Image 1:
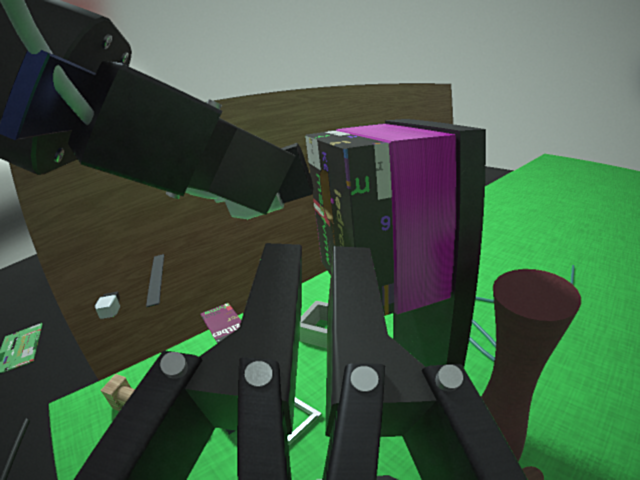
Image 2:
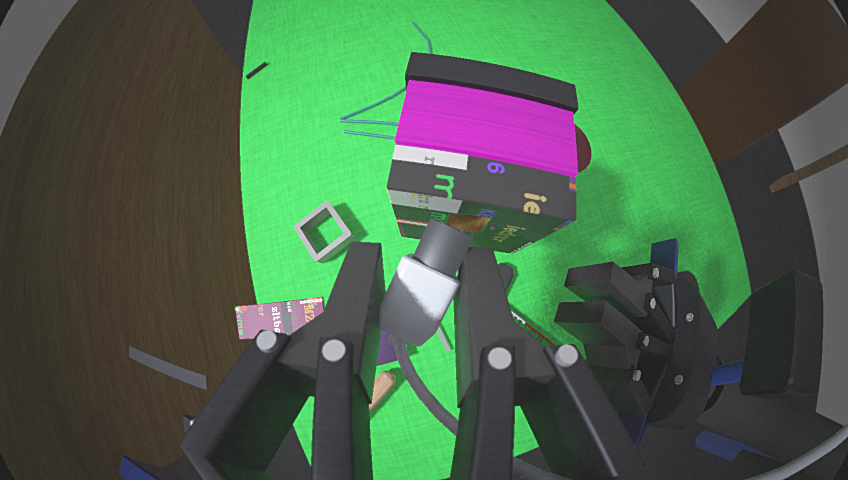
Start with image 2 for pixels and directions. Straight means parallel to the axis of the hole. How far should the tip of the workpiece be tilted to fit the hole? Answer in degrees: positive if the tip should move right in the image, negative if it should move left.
-17.5°

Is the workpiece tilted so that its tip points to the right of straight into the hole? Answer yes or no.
yes

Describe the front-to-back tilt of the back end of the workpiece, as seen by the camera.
Leaning away from the camera

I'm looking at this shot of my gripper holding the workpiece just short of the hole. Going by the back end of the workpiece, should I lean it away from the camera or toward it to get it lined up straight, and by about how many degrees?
Toward the camera, 10.5°

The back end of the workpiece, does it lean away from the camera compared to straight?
Yes

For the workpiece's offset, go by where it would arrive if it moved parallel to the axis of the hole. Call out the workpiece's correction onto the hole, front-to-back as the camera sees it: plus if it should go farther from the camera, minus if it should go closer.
+11.7 mm

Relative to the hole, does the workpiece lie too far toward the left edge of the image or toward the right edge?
It lies too far toward the left edge.

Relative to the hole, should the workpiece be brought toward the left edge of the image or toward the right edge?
It should be brought toward the right edge.

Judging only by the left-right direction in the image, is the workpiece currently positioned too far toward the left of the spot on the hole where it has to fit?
Yes
